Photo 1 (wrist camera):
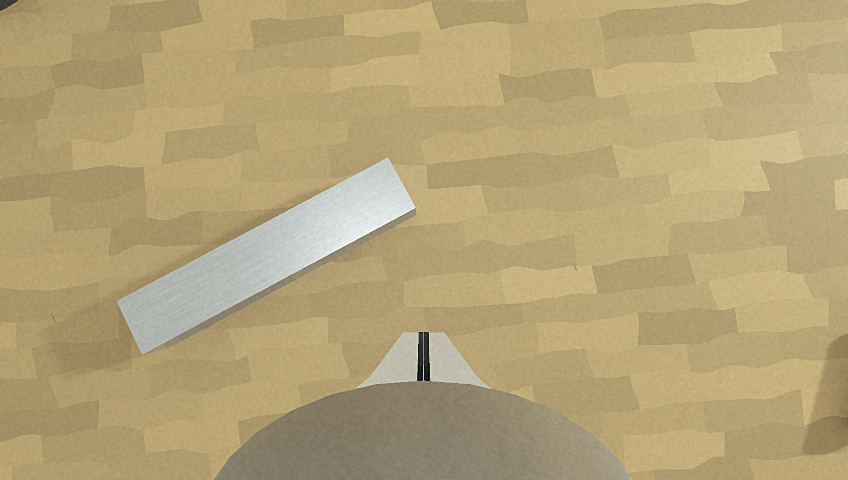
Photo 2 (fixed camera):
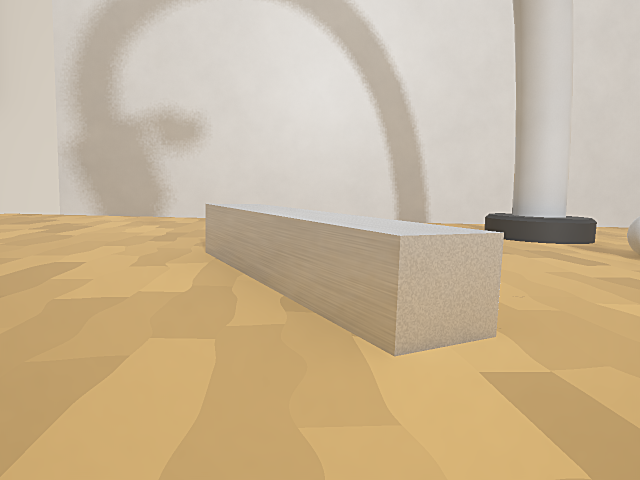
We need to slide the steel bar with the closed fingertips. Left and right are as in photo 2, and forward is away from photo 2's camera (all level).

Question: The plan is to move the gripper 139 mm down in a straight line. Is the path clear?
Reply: No
